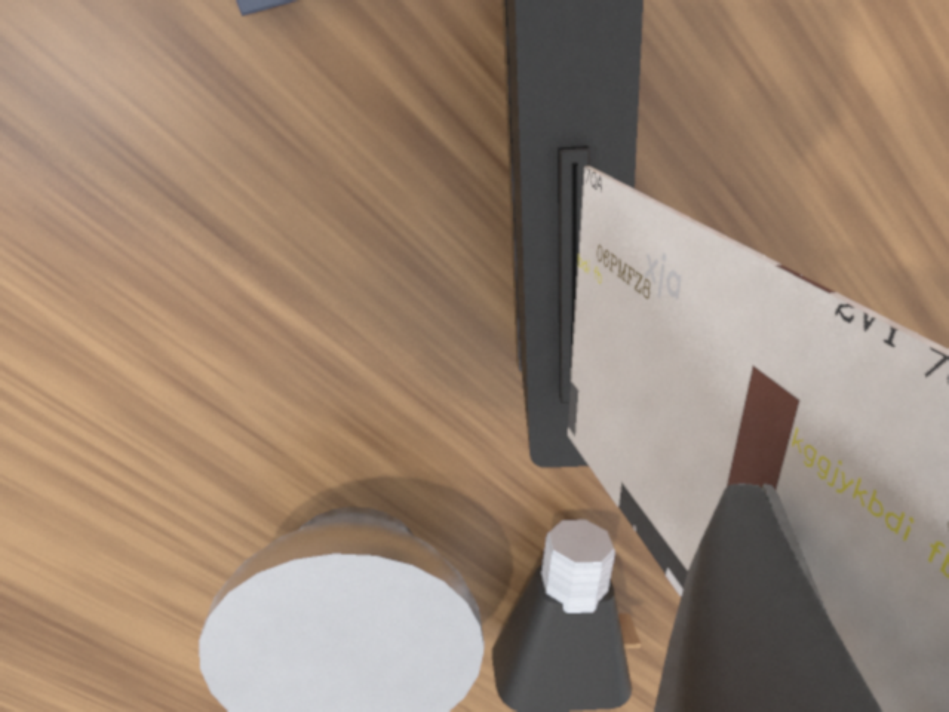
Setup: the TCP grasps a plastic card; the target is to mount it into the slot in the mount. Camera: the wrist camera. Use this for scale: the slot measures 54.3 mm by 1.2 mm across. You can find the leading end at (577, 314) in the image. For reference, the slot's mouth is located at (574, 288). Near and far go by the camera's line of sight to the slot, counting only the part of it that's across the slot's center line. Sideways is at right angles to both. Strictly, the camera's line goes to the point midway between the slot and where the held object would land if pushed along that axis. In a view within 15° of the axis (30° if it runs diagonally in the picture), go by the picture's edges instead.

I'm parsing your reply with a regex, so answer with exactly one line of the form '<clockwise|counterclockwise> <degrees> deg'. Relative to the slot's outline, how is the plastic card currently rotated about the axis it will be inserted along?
clockwise 2.6 deg
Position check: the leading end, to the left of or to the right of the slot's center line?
Left
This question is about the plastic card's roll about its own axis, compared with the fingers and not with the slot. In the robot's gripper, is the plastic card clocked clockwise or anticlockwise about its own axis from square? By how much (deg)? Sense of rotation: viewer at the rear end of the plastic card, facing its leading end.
Anticlockwise, 5.4°
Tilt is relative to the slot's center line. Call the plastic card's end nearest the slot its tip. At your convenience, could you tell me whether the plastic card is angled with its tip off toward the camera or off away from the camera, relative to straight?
Toward
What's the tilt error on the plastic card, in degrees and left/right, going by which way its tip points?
15.2° left
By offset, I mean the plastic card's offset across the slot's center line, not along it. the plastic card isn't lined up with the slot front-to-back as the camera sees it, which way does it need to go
back, away from the camera
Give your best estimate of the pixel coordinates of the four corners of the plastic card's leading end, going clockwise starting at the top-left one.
(583, 175), (588, 174), (571, 428), (567, 428)
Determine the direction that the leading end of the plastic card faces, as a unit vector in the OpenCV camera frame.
[-0.27, -0.46, 0.85]
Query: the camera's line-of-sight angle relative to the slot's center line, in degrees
22.7°
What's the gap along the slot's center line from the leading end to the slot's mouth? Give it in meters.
0.0231 m
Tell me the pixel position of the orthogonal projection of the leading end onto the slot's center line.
(588, 334)
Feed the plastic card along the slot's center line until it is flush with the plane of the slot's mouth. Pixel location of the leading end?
(564, 271)
